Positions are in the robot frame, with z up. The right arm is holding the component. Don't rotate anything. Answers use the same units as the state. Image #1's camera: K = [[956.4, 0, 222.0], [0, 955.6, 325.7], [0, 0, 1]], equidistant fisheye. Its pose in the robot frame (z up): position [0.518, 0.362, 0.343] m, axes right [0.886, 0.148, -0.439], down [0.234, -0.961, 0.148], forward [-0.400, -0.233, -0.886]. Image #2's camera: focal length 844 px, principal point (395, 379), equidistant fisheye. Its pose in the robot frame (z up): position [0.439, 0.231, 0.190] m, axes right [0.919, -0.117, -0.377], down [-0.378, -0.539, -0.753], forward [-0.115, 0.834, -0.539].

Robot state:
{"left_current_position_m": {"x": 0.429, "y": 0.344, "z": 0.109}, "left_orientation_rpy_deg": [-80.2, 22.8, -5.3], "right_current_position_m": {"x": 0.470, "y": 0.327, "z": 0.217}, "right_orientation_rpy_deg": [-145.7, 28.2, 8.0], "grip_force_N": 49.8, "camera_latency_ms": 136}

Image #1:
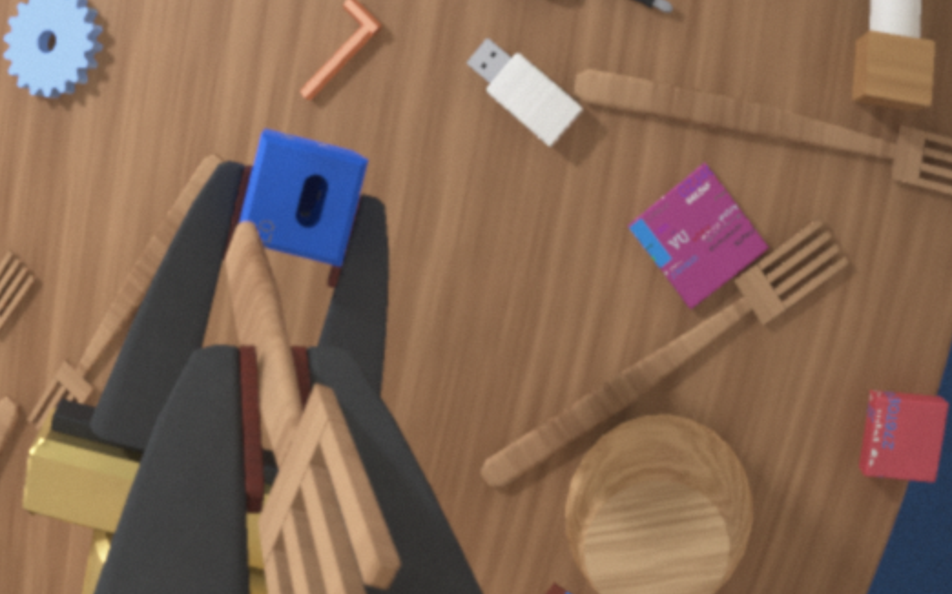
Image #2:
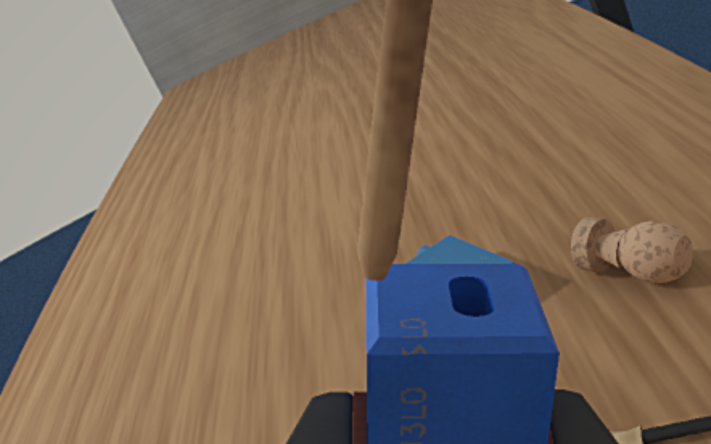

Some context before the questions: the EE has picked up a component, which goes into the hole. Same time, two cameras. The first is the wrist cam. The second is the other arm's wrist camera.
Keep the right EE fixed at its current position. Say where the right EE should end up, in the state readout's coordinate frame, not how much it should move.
{"x": 0.470, "y": 0.327, "z": 0.217}
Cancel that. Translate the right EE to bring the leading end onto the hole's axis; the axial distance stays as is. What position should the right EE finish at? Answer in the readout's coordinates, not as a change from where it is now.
{"x": 0.484, "y": 0.338, "z": 0.211}
